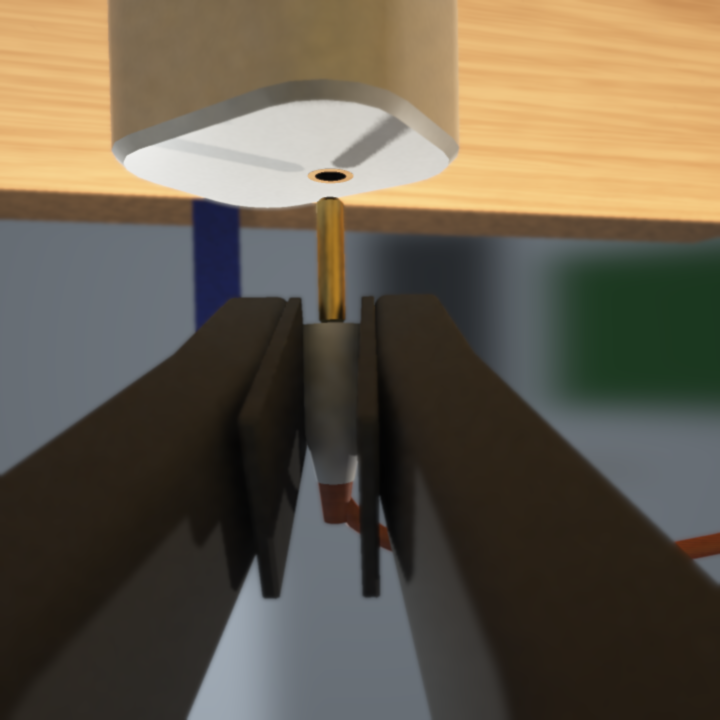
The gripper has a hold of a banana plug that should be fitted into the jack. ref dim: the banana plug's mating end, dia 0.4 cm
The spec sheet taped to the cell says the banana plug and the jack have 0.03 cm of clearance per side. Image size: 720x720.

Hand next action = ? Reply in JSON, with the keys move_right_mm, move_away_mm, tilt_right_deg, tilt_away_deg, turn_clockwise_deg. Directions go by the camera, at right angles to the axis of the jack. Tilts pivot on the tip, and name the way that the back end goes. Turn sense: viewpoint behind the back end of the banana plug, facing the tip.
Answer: {"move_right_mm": 0.2, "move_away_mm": 0.1, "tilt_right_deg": 0, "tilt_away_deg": 0, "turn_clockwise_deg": 0}
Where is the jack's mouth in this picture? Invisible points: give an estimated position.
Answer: (330, 176)
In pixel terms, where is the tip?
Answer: (329, 199)
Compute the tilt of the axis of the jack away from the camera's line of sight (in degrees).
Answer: 72.6°
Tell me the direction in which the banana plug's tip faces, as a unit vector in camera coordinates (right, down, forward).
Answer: [-0.02, -1.00, -0.02]
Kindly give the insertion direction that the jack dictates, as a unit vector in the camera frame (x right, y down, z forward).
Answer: [-0.02, -1.00, -0.02]
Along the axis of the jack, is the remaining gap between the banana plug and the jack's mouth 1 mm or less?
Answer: No
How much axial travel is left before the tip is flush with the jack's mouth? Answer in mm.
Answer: 3.4 mm
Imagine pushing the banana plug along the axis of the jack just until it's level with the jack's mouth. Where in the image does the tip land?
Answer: (329, 175)
